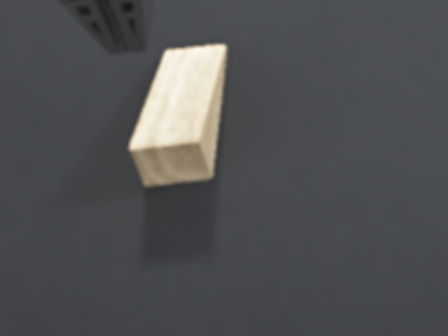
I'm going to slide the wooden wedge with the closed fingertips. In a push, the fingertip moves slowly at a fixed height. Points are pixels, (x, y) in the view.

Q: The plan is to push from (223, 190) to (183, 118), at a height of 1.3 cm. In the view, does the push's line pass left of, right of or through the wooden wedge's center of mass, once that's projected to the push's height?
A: Through it

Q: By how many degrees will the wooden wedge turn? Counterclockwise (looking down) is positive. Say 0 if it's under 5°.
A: 0
